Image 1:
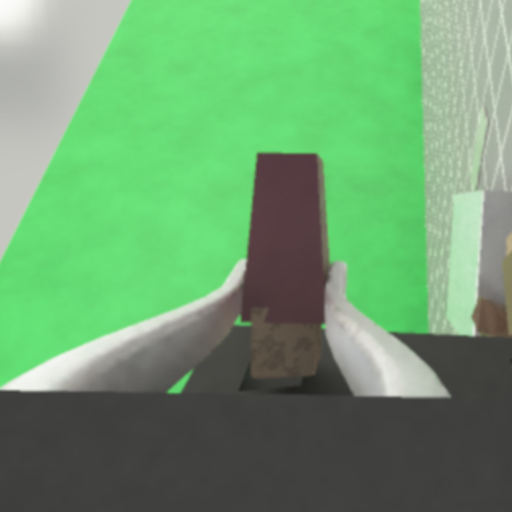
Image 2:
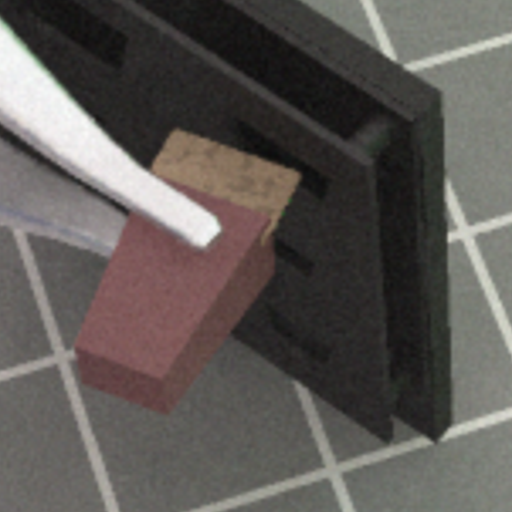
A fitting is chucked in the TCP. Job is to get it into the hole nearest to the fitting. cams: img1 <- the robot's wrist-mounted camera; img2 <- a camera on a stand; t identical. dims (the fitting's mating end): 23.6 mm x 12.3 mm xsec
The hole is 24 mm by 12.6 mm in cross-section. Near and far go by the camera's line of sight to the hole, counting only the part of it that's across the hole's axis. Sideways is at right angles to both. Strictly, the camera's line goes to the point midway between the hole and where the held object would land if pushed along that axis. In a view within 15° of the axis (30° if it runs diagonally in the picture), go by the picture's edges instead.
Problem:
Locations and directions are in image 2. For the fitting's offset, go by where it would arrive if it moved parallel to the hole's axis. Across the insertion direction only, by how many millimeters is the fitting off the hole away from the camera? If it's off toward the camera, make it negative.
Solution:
+5.8 mm

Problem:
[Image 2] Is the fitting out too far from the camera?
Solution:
Yes

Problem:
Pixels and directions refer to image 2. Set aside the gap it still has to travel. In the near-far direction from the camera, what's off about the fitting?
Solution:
It's too far from the camera.

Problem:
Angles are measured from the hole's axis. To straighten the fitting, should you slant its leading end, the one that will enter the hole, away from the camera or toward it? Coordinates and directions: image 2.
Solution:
toward

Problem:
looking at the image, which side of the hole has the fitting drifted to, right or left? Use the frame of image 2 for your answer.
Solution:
left

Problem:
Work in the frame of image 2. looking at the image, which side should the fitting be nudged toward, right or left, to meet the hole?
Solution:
right

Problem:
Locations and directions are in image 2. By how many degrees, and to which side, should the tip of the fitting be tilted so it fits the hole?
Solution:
13° to the right
